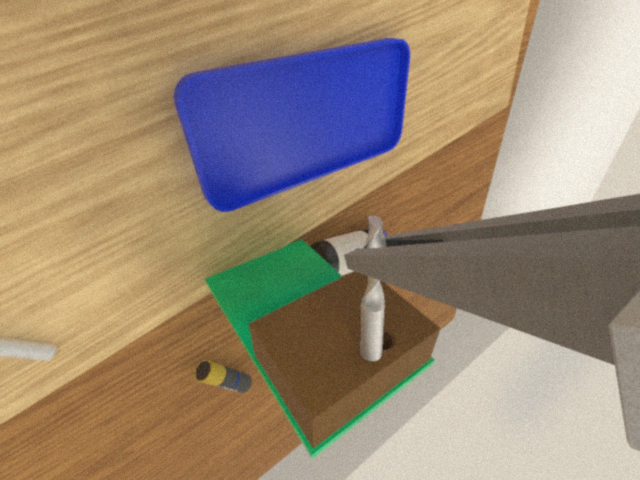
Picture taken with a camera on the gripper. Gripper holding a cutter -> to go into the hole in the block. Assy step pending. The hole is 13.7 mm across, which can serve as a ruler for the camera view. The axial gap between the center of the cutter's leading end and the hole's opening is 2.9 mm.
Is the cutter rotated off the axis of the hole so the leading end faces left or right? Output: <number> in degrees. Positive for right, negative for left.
5.1

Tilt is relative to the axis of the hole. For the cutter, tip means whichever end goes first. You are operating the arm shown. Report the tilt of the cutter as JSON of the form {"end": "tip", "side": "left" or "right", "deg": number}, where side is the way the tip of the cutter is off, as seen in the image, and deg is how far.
{"end": "tip", "side": "right", "deg": 5.1}

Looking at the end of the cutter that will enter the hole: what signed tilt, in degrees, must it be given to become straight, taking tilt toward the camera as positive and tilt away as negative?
-5.6°

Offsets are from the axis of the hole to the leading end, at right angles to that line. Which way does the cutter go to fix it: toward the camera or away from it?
Away from the camera, 14 mm.

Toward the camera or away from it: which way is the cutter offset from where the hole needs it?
Toward

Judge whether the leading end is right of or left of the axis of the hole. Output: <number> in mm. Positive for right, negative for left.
-5

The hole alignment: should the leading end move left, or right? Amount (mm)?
right, 5 mm
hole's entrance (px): [382, 339]
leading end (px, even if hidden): [371, 354]
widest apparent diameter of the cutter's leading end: 17 px
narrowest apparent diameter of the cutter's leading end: 13 px
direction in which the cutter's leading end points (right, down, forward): [0.05, 0.87, 0.49]
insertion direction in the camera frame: [0.00, 0.80, 0.59]
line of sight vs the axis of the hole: 38.1°
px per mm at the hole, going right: 1.7
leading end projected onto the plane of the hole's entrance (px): [370, 357]
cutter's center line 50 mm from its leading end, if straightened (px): [381, 291]
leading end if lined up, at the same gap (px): [382, 335]
